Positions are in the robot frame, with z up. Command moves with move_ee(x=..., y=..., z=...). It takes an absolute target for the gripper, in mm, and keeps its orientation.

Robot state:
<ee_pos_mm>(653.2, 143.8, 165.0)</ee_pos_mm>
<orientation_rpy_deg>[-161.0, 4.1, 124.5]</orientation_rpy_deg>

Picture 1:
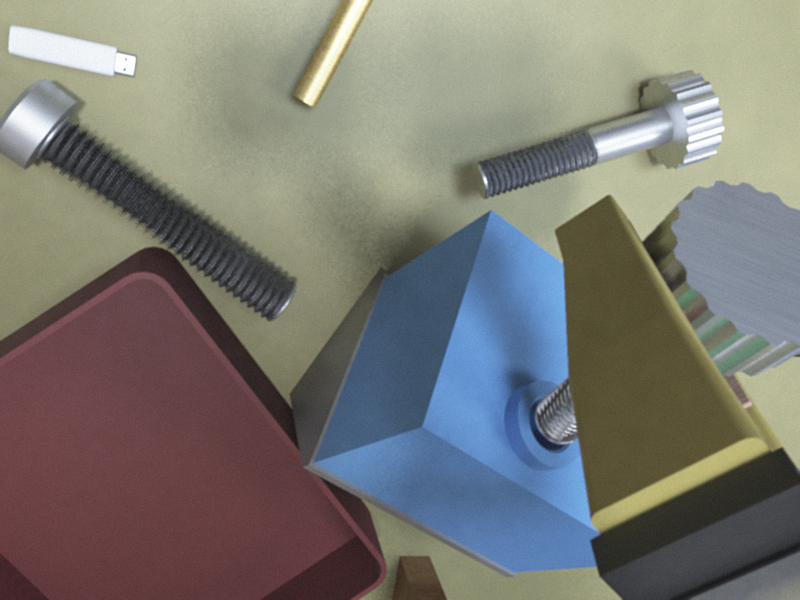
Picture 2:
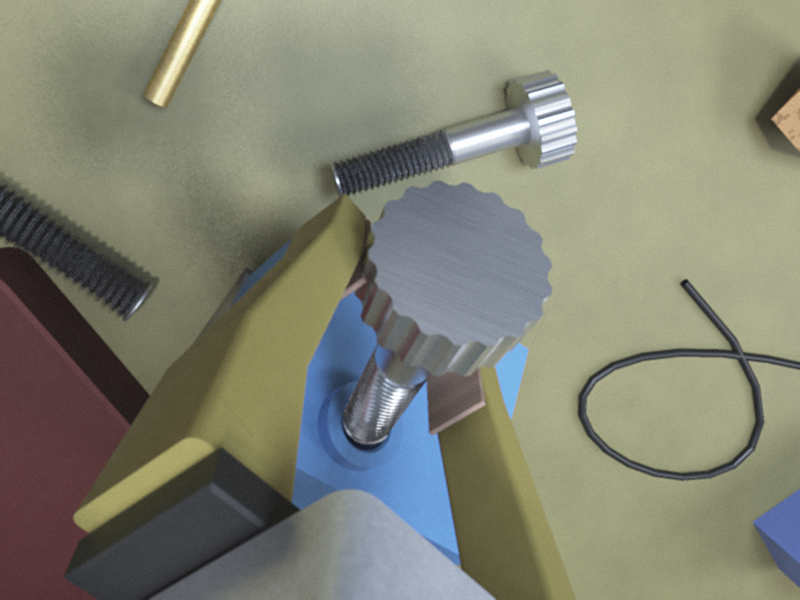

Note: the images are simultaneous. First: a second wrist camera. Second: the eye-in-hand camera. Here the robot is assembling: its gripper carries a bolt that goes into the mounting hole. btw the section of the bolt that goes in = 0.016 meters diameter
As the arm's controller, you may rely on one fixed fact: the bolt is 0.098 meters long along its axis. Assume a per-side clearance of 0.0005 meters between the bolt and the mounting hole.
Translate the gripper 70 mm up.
move_ee(x=653.2, y=143.8, z=235.0)
